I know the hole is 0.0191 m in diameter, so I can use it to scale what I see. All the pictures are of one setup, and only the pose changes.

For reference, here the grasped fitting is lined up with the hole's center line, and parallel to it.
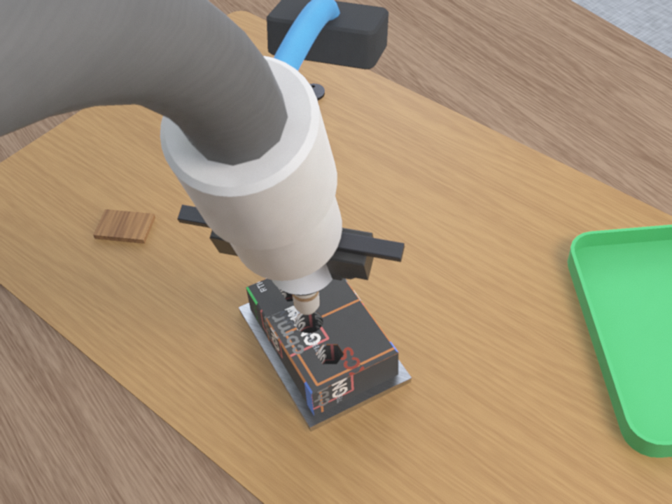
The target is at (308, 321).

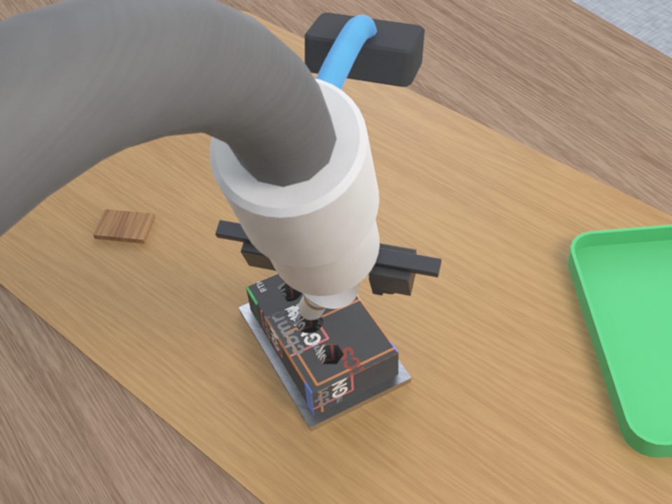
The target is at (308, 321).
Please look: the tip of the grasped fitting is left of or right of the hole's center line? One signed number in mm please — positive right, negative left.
0.7

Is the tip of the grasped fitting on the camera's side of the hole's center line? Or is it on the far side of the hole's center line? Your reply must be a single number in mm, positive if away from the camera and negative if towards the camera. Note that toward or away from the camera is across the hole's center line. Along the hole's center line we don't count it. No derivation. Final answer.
2.4

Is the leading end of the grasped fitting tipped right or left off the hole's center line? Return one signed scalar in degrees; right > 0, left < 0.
-20.7
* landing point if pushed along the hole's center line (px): (309, 318)
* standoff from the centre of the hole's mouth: 7.8 mm

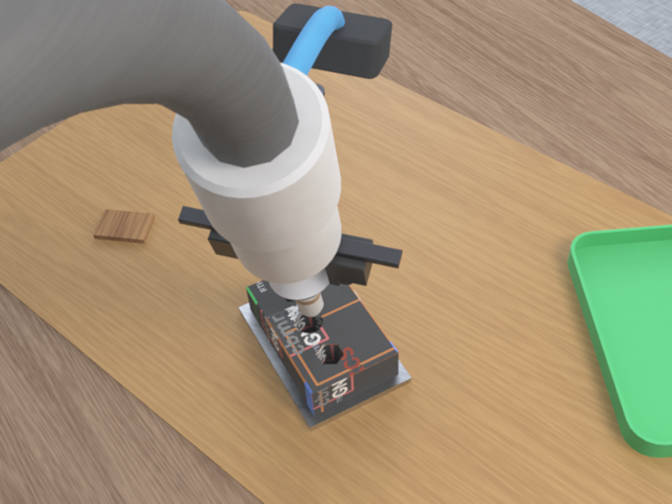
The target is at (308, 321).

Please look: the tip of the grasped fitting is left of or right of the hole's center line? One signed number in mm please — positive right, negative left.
2.9

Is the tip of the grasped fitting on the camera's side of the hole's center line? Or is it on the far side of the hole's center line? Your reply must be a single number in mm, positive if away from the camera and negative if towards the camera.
3.5

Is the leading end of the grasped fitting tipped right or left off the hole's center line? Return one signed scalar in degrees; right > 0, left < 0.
6.3
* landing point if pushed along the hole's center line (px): (312, 317)
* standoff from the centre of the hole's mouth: 8.8 mm

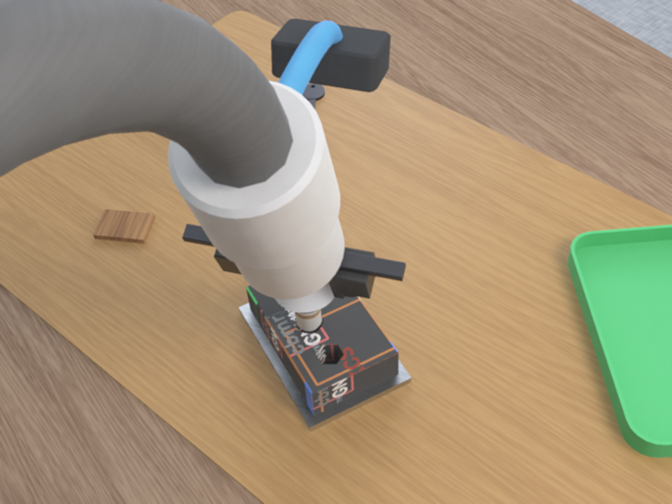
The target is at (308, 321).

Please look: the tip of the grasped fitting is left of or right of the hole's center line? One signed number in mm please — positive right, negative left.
0.2

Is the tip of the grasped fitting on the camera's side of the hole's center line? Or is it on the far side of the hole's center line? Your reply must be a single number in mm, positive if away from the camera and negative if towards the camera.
-3.4

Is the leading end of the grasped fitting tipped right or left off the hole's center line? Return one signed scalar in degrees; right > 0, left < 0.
0.0
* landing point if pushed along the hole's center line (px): (309, 325)
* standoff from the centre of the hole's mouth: 2.5 mm

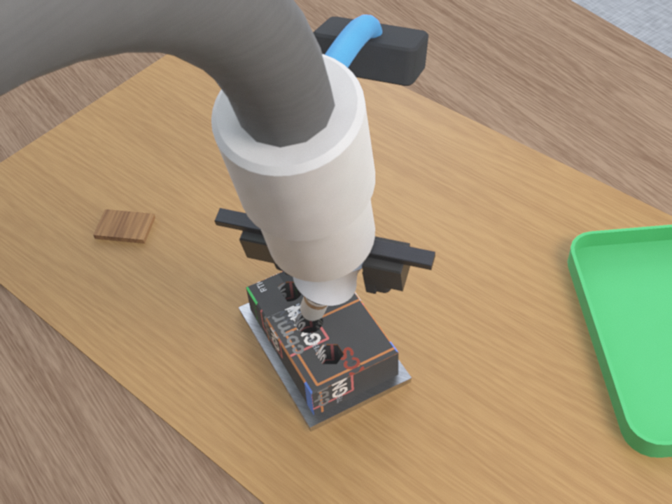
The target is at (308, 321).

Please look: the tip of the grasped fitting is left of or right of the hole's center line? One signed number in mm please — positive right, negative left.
2.0

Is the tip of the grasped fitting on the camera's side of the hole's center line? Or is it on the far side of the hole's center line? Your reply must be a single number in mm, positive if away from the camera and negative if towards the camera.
4.1

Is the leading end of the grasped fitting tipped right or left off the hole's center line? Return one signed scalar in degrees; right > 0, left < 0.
-16.6
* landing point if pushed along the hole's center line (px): (311, 316)
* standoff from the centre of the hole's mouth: 4.1 mm

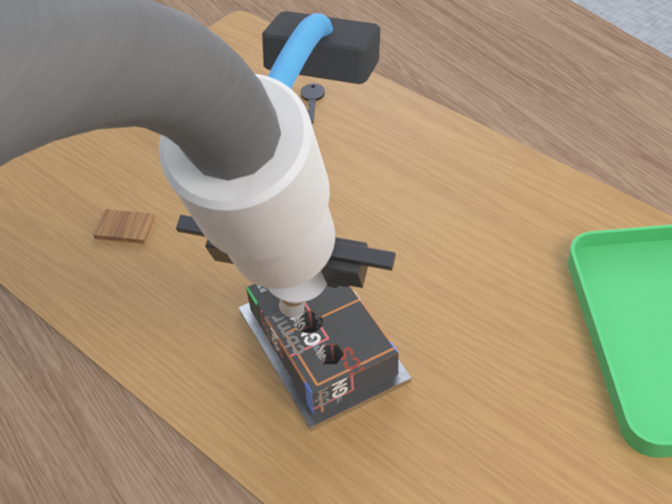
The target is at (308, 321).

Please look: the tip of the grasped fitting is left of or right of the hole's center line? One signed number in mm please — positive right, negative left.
-10.6

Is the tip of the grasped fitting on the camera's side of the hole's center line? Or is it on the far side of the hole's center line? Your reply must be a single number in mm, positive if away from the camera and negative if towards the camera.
10.9

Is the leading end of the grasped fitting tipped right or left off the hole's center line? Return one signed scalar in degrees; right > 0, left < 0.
-8.1
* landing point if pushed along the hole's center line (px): (291, 310)
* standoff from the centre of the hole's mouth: 1.3 mm

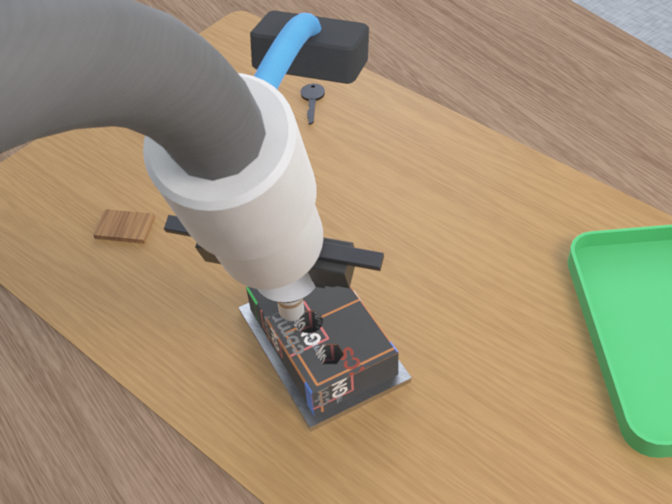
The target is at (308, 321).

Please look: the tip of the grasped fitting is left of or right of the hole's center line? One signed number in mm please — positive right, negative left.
-10.4

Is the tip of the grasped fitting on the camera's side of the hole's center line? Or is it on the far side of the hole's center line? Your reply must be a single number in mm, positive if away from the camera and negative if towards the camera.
6.6

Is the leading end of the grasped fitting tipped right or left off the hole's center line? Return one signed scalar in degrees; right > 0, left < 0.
0.0
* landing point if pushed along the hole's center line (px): (292, 315)
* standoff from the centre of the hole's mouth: 2.6 mm

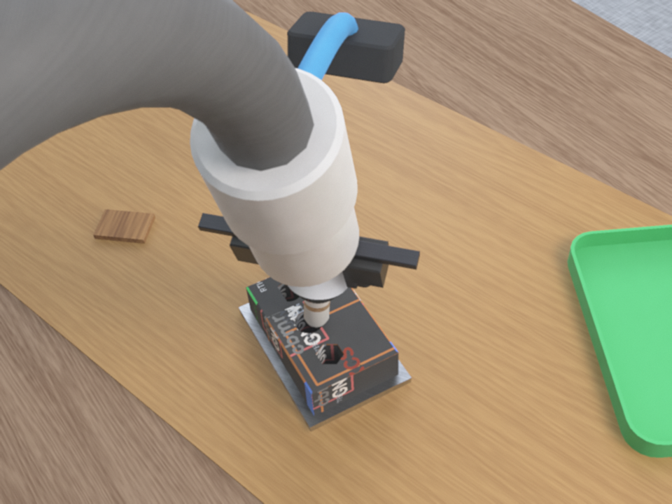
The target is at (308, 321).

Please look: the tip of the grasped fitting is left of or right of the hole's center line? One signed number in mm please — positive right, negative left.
4.9

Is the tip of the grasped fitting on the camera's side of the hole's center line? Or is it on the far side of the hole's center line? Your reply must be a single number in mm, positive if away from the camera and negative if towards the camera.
-1.5

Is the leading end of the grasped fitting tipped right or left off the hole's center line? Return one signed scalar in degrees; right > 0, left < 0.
-5.9
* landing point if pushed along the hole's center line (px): (316, 322)
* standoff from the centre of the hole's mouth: 2.7 mm
